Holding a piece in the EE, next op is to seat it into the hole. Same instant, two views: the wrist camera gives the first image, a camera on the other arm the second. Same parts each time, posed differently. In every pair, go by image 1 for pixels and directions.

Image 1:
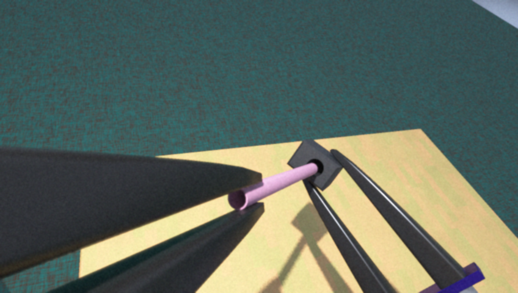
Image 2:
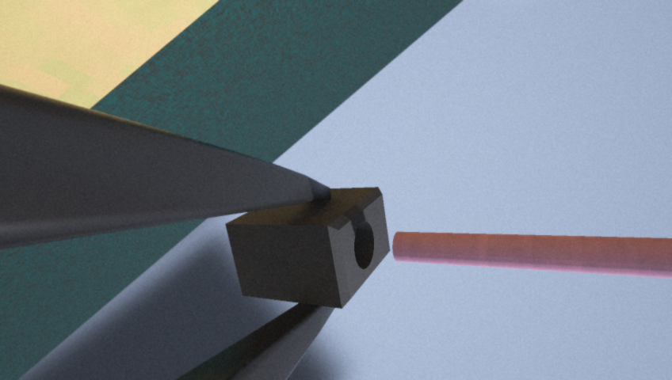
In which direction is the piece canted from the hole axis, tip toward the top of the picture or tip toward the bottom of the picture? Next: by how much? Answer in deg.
0.0°

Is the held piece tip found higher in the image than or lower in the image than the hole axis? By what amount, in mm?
0.0 mm

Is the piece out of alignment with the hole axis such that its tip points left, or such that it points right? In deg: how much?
0.0°
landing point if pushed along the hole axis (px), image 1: x=314, y=167
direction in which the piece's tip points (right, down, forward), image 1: [0.38, -0.02, 0.92]

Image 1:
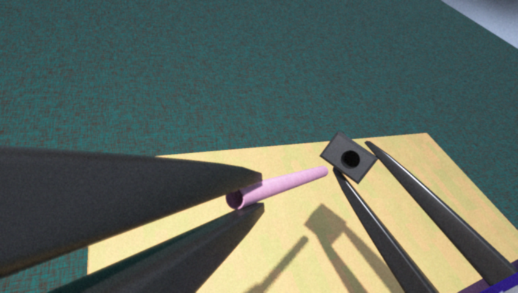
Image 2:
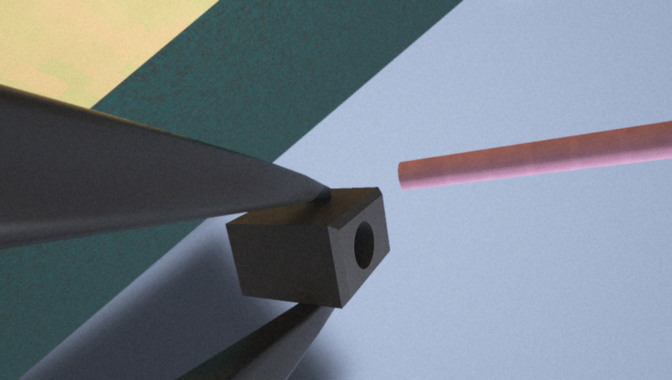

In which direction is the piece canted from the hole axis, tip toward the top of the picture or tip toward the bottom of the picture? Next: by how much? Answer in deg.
up, 0.9°

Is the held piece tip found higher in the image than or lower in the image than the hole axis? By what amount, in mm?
lower, 8.9 mm

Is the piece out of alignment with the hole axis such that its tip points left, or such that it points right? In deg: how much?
right, 5.7°
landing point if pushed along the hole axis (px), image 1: x=325, y=170
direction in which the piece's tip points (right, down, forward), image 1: [0.45, -0.01, 0.89]
